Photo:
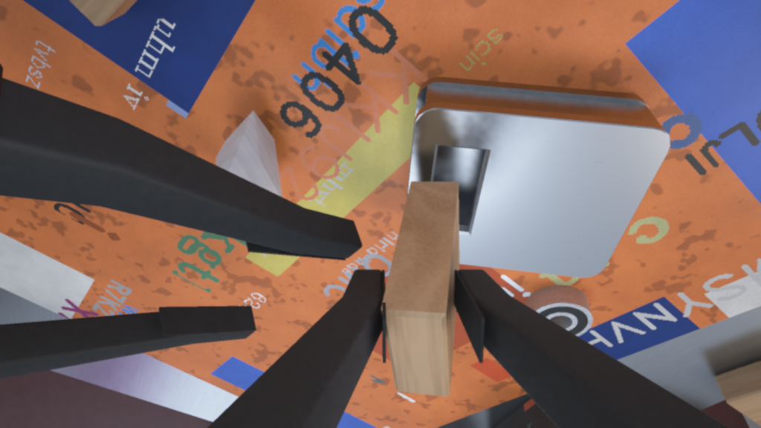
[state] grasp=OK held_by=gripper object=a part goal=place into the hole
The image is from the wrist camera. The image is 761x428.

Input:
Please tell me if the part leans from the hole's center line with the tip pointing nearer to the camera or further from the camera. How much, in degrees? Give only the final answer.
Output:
1° further

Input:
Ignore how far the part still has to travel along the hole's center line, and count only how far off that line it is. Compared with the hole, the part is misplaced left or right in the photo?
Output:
Left

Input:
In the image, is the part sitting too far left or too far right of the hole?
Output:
Left

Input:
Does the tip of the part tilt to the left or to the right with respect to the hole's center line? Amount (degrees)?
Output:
4° right

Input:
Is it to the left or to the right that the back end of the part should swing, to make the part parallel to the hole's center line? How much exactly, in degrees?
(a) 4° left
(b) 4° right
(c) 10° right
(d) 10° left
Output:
b

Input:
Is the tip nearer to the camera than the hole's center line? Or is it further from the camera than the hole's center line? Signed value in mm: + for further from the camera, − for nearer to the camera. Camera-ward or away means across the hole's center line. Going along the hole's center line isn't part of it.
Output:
6.8

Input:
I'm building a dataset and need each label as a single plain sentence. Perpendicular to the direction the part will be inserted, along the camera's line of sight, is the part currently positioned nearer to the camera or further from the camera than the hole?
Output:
It is positioned further from the camera.

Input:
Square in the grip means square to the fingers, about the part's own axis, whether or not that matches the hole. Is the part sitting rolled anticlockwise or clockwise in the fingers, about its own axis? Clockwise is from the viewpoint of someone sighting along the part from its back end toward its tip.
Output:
anticlockwise

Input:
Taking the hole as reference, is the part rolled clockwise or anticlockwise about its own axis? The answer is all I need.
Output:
anticlockwise

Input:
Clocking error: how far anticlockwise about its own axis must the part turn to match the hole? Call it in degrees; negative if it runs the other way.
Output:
-9

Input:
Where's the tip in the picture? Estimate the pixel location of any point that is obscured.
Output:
[437, 222]

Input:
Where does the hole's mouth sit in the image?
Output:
[454, 193]

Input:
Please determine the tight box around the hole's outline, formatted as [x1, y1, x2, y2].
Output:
[426, 146, 487, 233]

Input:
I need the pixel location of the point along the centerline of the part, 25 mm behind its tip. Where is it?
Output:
[430, 267]

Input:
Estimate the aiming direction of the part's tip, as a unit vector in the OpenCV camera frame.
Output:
[0.19, -0.63, 0.76]

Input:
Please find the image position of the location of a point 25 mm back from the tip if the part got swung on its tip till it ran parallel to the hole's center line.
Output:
[435, 268]

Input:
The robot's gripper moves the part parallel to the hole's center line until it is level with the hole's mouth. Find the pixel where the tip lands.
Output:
[437, 206]
